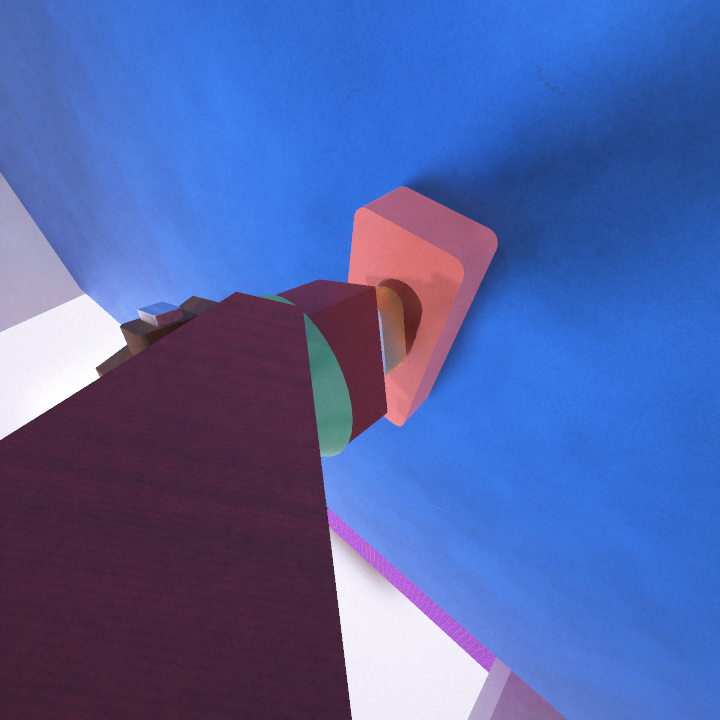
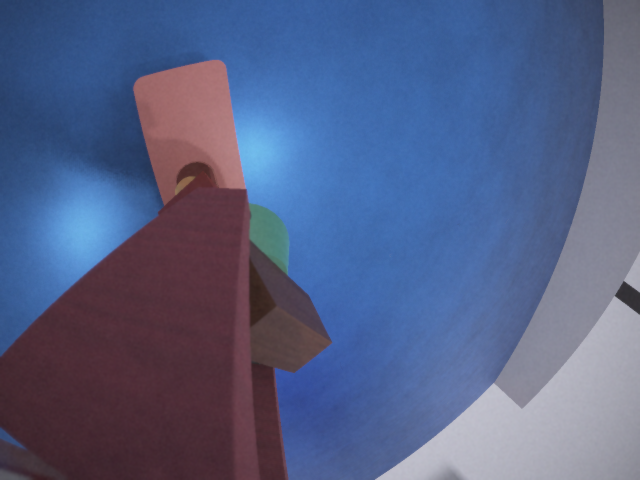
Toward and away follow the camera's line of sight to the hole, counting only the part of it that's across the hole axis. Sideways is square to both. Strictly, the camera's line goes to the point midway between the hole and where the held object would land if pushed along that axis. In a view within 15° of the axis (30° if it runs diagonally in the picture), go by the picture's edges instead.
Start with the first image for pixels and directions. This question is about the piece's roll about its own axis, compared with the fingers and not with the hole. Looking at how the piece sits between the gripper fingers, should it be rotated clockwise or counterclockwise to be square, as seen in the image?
Clockwise

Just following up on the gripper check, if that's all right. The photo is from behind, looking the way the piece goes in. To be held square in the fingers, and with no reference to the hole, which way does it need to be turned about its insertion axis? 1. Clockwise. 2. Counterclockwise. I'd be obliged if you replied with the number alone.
1

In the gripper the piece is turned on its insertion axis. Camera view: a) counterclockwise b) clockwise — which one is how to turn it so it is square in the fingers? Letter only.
b

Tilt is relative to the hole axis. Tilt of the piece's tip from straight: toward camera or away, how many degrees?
Away, 7.8°

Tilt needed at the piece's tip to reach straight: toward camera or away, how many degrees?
Toward, 7.8°

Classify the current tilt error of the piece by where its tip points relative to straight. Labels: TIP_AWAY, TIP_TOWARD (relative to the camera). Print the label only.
TIP_AWAY

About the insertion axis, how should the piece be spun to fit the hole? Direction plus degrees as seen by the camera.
CW 26.1°

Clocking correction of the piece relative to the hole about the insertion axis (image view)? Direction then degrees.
CW 26.1 deg

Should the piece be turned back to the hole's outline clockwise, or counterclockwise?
clockwise

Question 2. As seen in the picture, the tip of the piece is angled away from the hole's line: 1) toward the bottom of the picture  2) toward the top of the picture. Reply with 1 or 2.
1
